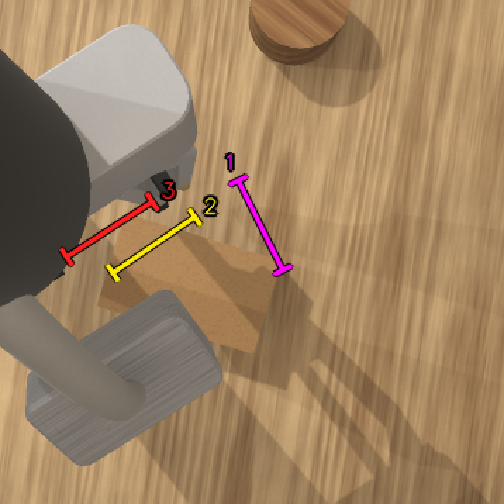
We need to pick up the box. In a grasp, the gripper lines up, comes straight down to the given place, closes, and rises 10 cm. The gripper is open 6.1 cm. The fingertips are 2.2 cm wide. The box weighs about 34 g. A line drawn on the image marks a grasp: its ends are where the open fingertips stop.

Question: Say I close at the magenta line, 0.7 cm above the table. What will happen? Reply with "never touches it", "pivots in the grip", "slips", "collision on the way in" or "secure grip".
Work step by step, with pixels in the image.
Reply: Open fingertips: [238, 180] and [282, 270]
Way in: a finger hits the box at [269, 278].
Answer: collision on the way in
